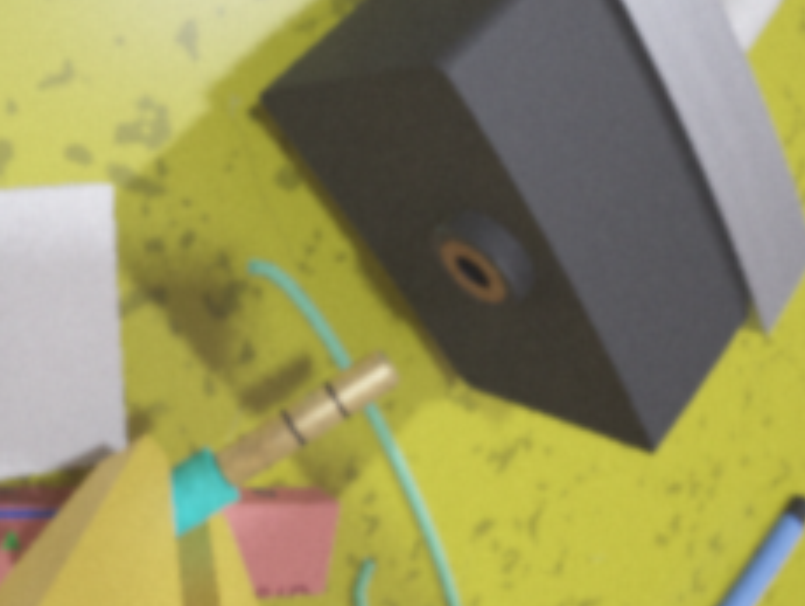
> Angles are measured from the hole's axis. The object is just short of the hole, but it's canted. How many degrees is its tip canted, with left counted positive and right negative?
-14.1°
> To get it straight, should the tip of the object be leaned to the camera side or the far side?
Lean it 14.7° to the far side.
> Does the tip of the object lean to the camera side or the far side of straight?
It leans to the camera side, by 14.7°.
